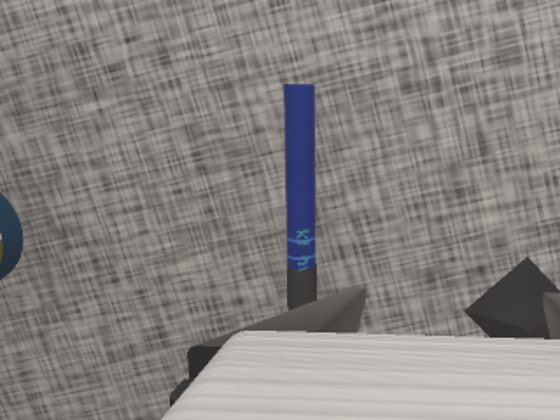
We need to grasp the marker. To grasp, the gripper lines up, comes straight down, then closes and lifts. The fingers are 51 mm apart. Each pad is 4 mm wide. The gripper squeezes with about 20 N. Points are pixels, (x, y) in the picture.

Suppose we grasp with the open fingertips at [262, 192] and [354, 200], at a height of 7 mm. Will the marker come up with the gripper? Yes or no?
Yes
